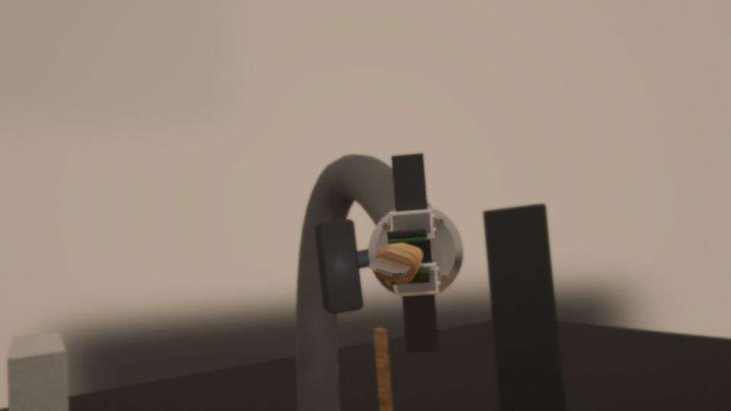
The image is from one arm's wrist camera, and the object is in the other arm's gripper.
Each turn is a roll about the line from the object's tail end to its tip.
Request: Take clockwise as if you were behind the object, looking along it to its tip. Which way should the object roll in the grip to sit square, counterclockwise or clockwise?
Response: Clockwise
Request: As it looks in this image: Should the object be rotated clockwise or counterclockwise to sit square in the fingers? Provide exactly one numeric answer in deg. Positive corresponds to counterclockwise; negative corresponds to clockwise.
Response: +22
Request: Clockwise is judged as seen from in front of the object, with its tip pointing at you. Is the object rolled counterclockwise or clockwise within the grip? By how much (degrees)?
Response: Clockwise, 22 deg
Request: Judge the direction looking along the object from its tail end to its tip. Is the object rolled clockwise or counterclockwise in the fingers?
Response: Counterclockwise
